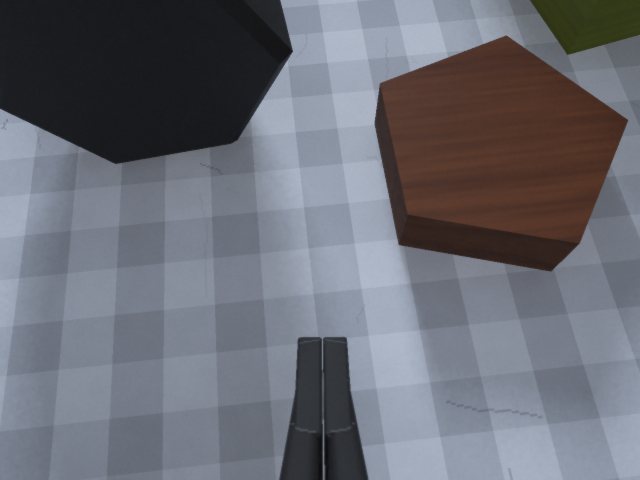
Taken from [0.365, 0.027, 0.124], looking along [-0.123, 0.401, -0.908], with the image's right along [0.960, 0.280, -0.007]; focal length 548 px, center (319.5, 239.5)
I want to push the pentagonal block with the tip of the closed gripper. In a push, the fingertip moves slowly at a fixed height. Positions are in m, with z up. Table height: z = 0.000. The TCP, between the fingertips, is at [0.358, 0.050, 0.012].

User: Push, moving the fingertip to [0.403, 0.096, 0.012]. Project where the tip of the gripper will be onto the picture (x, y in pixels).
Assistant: [566, 221]

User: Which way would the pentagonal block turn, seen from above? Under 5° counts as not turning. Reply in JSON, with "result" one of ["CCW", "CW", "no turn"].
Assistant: {"result": "CCW"}

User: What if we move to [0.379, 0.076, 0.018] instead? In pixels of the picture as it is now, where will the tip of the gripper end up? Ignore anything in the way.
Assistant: [452, 261]
